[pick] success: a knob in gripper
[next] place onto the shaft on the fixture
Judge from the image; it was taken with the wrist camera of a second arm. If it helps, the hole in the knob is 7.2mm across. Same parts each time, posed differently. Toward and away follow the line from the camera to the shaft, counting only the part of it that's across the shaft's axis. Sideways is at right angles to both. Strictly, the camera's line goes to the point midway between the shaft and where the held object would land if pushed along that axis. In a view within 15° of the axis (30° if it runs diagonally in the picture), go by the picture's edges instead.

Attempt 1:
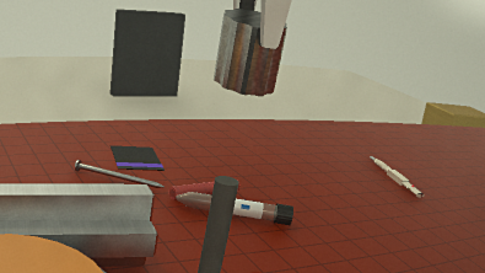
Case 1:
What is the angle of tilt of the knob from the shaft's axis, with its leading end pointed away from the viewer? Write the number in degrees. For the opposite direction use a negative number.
10
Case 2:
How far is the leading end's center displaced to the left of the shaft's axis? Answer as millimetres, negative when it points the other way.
-0.3

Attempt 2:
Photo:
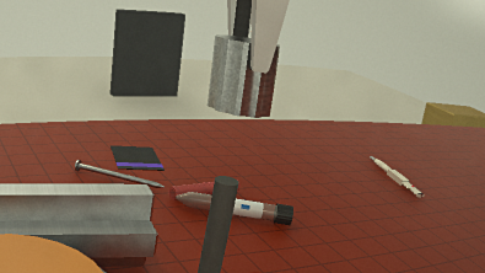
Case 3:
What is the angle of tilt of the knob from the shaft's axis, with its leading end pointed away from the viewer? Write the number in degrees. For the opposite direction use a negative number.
-2
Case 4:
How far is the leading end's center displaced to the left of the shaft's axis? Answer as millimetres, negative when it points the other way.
0.0

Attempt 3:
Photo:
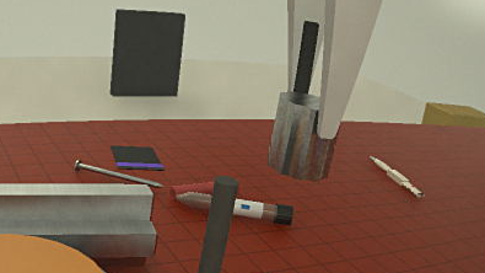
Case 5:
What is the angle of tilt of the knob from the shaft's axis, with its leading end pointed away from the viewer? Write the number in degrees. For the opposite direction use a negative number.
0
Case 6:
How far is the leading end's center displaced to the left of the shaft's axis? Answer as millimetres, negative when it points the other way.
-18.6

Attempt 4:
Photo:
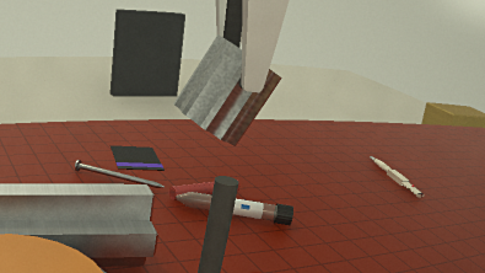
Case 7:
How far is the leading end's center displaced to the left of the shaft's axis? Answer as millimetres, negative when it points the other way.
7.7

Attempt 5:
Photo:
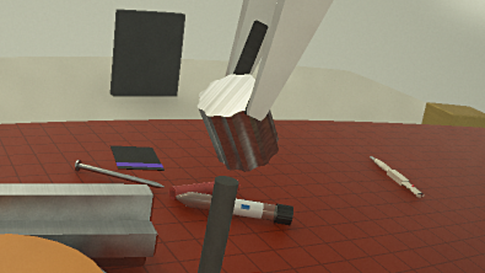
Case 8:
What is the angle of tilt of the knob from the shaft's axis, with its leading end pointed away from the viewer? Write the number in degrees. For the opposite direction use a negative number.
26
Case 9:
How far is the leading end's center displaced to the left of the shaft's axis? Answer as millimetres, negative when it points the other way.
-4.4

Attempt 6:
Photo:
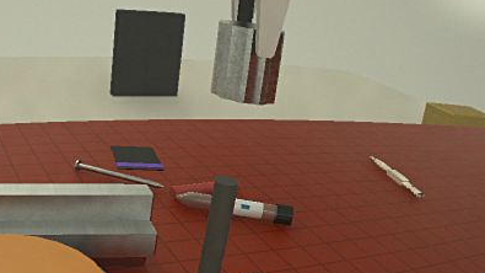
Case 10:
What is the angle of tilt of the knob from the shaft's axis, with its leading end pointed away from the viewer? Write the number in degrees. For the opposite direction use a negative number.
0
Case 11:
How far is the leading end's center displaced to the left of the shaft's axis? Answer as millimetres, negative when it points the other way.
-0.5

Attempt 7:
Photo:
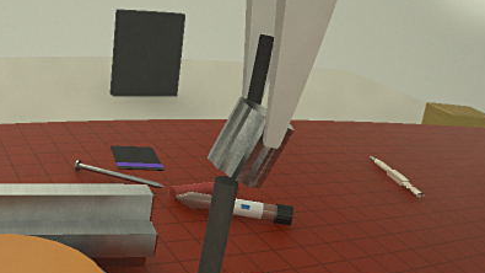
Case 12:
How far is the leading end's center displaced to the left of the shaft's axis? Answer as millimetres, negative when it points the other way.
-1.6

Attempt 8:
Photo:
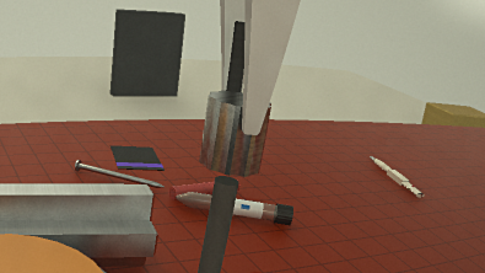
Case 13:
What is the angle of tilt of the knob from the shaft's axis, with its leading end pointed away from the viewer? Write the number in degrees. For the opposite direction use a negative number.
0
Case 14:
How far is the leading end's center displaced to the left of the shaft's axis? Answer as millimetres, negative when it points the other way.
0.0
